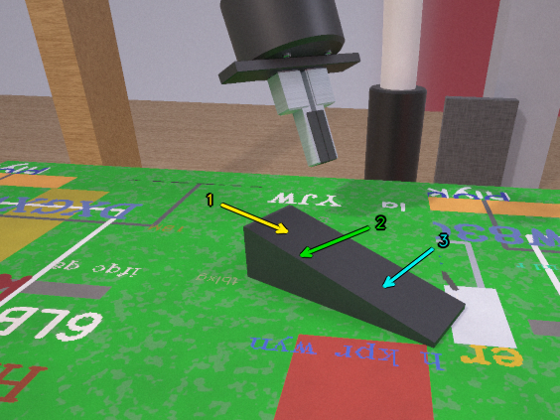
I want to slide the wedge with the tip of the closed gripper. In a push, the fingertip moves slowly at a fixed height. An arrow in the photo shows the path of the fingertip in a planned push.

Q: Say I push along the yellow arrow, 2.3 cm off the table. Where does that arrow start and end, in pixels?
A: From [222, 204] to [286, 231]

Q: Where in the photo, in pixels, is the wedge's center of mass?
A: [327, 266]

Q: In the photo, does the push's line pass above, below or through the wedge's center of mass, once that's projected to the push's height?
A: Through it

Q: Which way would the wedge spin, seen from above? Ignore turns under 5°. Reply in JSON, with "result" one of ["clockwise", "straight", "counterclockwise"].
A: {"result": "straight"}
